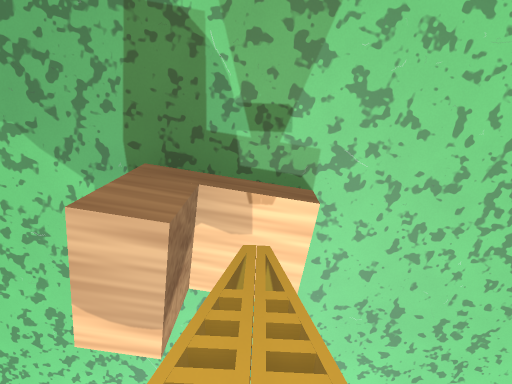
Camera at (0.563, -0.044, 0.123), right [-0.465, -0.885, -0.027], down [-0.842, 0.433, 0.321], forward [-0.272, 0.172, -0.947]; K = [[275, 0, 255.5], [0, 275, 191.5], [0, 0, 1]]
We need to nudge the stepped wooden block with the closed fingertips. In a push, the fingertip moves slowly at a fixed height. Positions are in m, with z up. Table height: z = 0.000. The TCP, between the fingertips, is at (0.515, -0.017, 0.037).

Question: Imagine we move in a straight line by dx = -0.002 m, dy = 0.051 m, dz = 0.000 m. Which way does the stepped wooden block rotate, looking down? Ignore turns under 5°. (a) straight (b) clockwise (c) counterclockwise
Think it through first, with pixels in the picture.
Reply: The push goes from (255, 261) to (142, 316).
In the picture, it goes mostly left.
The center of mass is at (190, 243). Projected to the push's height, it's at (179, 266).
The push's line passes below the center of mass.
Pushing left, below the center of mass, turns it clockwise.
Answer: b

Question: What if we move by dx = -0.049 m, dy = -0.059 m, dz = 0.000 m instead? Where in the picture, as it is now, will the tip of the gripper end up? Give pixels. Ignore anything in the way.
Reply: (457, 302)

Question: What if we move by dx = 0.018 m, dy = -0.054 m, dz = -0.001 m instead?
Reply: (382, 145)

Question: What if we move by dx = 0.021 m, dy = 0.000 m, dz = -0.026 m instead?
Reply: (234, 188)
